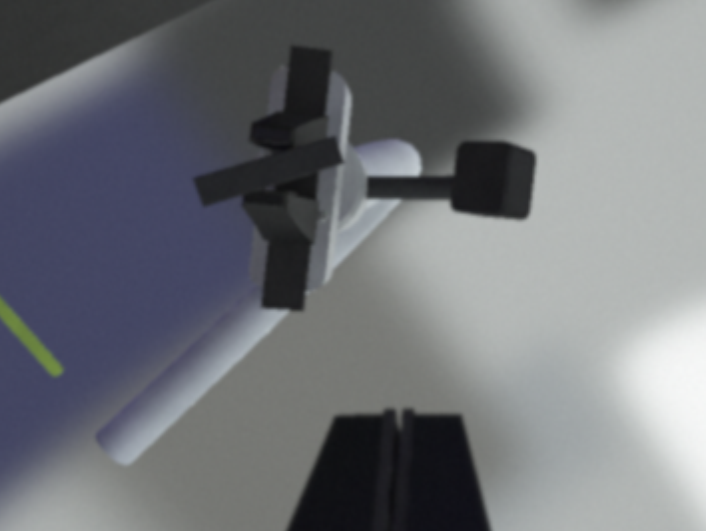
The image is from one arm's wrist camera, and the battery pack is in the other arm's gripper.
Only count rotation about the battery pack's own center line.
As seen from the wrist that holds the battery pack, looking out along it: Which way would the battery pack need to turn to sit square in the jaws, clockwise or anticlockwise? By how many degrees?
anticlockwise, 25°

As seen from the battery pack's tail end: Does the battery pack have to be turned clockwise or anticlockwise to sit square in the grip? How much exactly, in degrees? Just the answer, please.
anticlockwise, 25°

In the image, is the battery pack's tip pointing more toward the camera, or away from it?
toward

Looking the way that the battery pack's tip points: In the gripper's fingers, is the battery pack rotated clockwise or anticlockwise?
clockwise
